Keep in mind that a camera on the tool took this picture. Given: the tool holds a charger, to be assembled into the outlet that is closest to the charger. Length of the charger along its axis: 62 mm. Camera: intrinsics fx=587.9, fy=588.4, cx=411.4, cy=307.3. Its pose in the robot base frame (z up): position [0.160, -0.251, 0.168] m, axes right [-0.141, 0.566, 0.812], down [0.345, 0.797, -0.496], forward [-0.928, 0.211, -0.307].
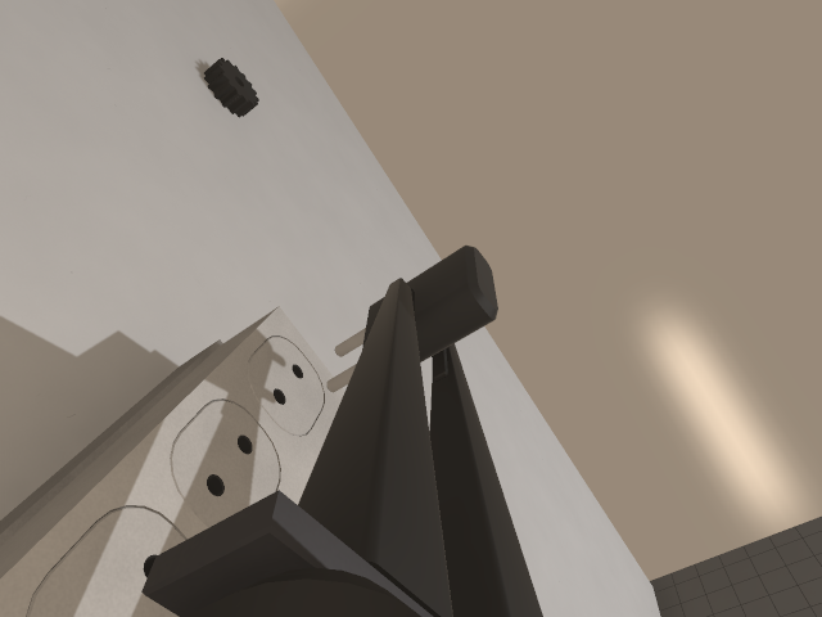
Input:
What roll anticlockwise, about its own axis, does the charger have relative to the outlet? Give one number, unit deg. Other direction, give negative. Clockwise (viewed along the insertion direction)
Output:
14
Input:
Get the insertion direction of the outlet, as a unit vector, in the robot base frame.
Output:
[0.00, 0.00, -1.00]
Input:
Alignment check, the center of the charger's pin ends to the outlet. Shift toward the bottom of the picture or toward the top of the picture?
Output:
Up
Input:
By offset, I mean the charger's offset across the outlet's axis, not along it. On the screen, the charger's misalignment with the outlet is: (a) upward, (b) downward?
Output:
(b) downward
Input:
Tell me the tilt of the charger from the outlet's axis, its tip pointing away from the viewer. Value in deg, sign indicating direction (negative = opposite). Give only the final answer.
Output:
3
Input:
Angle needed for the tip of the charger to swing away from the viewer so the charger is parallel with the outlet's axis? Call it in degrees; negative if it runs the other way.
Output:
-3
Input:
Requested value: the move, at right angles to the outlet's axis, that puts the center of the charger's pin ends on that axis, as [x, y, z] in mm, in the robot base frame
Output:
[0.2, -4.0, 0.0]
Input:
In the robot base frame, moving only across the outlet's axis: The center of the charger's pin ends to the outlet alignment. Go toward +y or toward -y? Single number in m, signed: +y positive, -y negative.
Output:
-0.0040
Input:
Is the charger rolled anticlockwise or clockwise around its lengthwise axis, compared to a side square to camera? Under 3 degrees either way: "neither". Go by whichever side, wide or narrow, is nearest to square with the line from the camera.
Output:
Anticlockwise
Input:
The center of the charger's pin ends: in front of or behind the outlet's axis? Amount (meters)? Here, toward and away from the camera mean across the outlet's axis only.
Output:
0.0011 m behind
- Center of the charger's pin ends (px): (334, 369)
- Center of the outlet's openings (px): (289, 383)
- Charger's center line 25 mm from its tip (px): (391, 334)
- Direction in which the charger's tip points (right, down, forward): [-0.80, 0.49, 0.35]
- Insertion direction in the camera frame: [-0.81, 0.50, 0.31]
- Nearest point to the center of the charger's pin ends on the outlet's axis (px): (327, 360)
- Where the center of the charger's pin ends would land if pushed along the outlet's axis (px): (296, 391)
